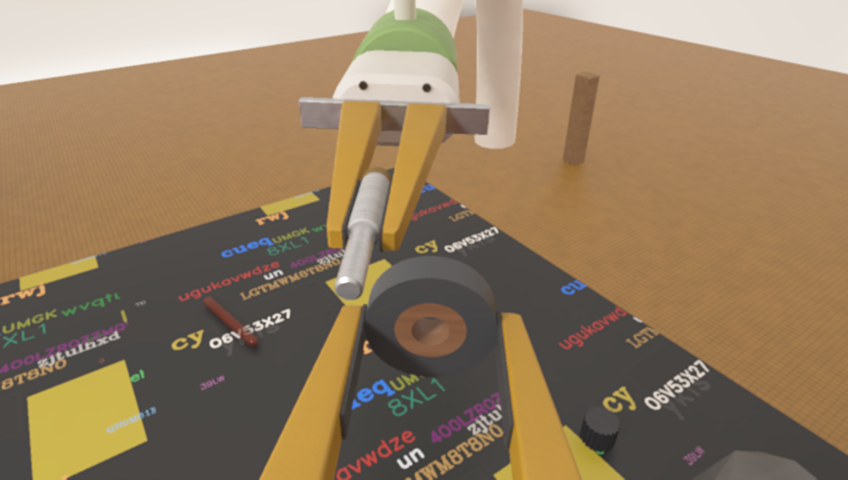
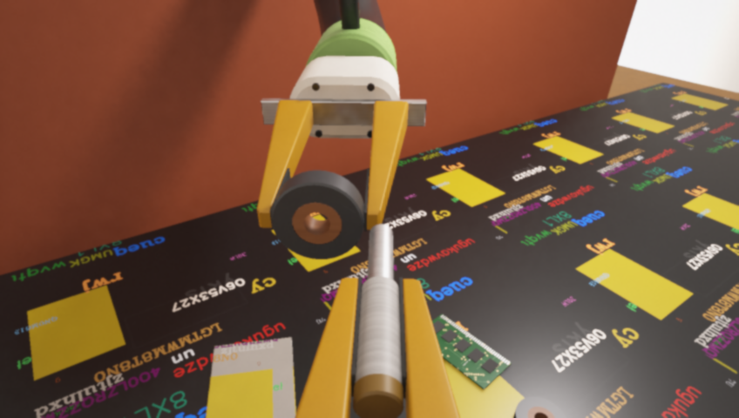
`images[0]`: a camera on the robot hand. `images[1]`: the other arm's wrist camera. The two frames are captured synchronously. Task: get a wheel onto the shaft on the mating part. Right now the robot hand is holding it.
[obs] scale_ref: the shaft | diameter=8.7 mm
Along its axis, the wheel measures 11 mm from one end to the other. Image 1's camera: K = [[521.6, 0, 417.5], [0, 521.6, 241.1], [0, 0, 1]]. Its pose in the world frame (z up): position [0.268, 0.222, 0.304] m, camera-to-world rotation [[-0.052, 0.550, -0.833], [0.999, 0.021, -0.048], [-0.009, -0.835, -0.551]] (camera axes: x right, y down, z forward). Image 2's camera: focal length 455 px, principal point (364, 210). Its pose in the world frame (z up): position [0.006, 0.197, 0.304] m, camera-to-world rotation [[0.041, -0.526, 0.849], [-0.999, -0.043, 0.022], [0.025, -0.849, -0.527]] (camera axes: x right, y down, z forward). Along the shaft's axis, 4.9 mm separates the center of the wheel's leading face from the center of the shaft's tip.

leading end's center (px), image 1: (431, 305)
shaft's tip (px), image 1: (348, 290)
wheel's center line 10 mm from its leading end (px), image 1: (430, 329)
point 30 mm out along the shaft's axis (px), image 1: (328, 366)
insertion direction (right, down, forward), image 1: [0.05, -0.55, 0.84]
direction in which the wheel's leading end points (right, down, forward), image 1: [0.05, -0.55, 0.84]
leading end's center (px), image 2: (317, 224)
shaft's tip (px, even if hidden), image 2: (381, 232)
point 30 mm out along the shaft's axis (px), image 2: (381, 192)
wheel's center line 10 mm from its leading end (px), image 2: (320, 210)
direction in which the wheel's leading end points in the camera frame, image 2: [-0.04, 0.53, -0.85]
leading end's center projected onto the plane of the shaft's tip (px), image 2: (315, 231)
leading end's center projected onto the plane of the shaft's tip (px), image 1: (432, 295)
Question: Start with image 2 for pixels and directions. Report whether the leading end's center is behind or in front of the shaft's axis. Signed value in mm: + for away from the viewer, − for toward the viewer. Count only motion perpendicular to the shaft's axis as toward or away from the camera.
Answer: 3
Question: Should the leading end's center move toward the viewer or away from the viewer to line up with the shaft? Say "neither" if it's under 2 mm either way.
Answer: toward
